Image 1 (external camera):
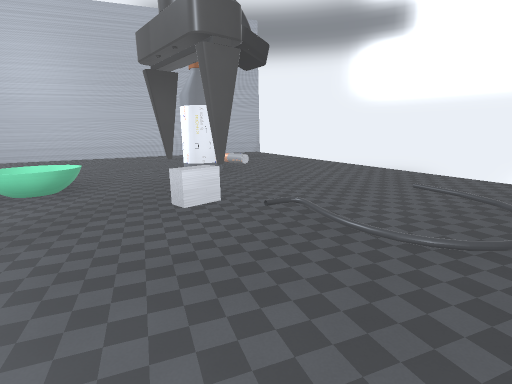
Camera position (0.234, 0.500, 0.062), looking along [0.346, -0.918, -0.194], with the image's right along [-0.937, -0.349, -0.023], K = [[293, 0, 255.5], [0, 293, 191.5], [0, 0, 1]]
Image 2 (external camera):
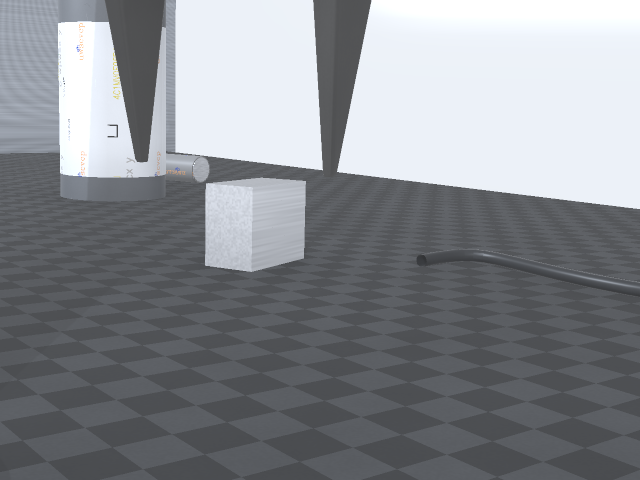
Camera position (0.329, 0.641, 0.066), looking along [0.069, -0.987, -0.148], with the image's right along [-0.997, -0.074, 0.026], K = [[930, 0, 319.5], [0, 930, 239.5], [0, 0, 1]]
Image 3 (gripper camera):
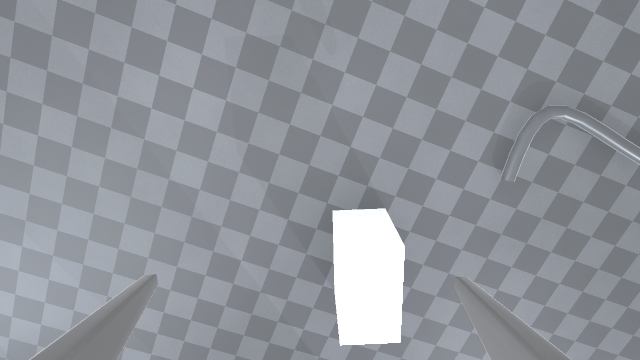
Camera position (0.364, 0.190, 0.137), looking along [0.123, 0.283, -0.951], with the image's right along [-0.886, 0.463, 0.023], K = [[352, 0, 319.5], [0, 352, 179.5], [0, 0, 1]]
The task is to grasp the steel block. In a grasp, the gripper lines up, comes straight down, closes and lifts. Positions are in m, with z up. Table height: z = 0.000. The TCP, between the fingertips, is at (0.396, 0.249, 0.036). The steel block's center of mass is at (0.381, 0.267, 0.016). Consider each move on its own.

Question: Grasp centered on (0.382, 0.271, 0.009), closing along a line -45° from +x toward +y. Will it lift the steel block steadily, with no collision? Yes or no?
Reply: No

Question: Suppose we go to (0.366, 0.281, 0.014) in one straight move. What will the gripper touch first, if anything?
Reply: Nothing

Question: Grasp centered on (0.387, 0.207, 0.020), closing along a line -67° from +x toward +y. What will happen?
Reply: A finger hits the steel block on the way in.

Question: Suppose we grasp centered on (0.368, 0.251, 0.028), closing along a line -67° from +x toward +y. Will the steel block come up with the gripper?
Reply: No.

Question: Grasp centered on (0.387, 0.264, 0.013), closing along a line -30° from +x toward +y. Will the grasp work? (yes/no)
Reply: yes

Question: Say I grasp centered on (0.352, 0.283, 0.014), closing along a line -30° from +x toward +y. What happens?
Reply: It's held firmly, and lifts cleanly.

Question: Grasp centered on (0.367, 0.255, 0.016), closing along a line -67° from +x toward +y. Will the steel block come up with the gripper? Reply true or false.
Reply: false
